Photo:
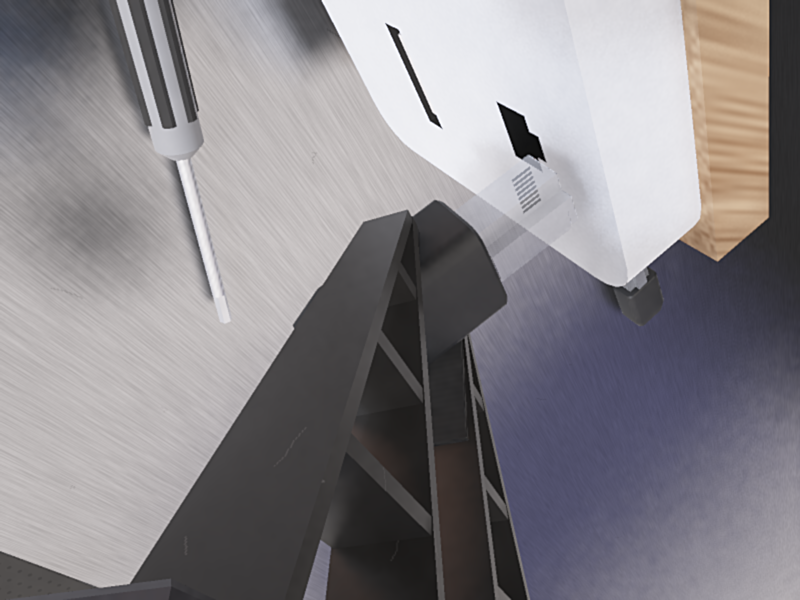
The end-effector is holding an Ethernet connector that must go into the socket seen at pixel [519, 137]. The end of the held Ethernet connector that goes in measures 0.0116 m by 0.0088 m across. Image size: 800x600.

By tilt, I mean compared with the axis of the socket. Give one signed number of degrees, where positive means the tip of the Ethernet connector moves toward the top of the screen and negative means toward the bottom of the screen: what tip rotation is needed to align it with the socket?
2
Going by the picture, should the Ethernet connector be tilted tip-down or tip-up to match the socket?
tip-up
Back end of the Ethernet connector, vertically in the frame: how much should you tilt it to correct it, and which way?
2°, down
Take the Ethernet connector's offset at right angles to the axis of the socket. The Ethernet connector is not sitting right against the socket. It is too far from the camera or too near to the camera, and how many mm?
Too near to the camera, by 10.6 mm.
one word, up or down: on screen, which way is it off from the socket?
down
